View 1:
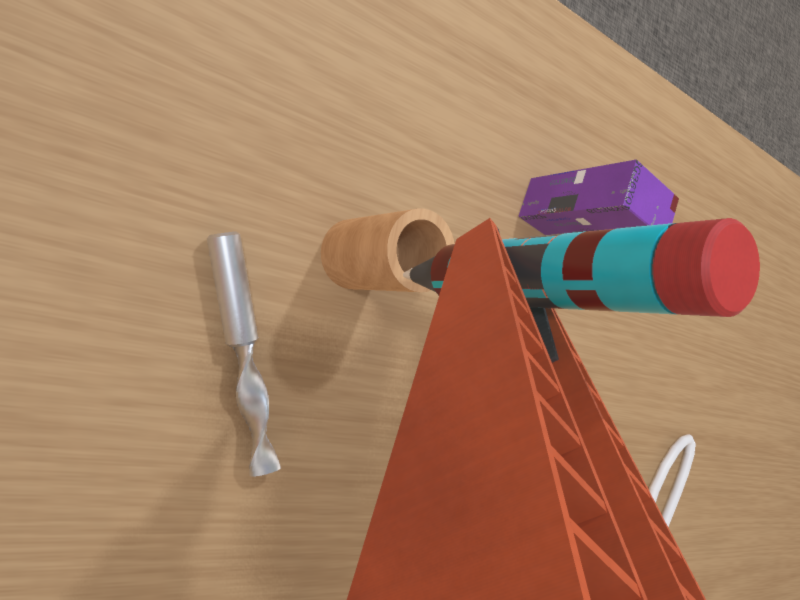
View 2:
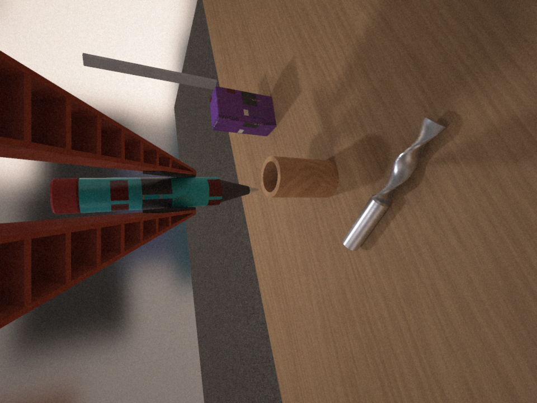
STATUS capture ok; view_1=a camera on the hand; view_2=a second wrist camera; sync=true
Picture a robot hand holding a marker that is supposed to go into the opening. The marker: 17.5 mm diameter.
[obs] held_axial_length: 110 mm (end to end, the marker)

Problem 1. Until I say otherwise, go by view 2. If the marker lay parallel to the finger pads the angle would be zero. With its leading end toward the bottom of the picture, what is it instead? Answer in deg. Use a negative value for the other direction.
-3
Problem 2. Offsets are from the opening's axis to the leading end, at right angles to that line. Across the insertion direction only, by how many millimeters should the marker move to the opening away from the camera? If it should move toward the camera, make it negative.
+22.2 mm
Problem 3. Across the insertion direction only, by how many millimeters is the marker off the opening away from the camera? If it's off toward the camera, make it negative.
-22.2 mm
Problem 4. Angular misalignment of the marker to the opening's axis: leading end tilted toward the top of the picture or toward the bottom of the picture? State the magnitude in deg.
2° up
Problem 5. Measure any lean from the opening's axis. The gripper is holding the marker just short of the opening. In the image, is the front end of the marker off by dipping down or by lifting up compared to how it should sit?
up
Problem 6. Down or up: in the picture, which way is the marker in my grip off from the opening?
down
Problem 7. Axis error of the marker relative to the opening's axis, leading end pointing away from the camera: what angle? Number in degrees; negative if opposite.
1
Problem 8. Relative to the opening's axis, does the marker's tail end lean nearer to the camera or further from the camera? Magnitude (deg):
1° nearer
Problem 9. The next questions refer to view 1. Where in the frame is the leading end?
(405, 274)
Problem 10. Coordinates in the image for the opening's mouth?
(422, 250)
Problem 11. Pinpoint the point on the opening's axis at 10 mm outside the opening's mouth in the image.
(438, 249)
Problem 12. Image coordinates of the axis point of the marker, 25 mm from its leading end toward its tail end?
(449, 273)
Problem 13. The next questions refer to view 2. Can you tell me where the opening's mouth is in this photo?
(270, 176)
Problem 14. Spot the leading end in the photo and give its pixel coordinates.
(257, 189)
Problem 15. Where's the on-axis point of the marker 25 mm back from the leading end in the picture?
(222, 191)
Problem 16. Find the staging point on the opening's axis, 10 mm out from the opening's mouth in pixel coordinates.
(258, 176)
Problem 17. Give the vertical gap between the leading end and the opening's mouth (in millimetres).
20.9
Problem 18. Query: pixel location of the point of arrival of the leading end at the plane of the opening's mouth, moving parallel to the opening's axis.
(284, 190)
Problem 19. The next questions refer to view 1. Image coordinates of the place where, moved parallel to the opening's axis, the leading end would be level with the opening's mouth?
(372, 274)
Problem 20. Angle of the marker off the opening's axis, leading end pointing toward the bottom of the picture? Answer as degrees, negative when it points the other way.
1
